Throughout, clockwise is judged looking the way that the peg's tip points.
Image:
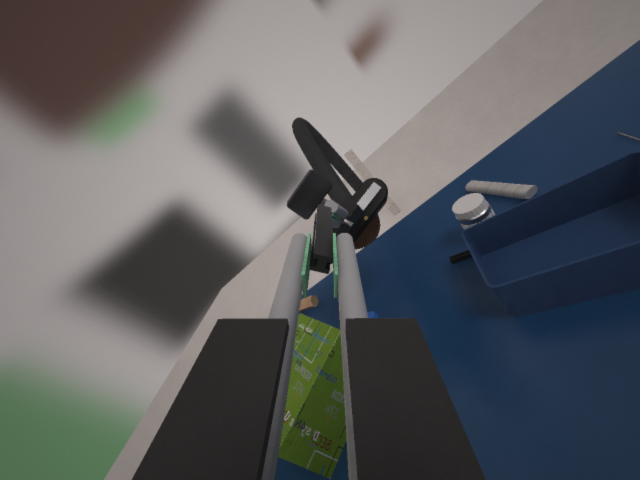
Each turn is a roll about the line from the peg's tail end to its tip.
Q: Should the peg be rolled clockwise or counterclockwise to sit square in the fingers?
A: Counterclockwise
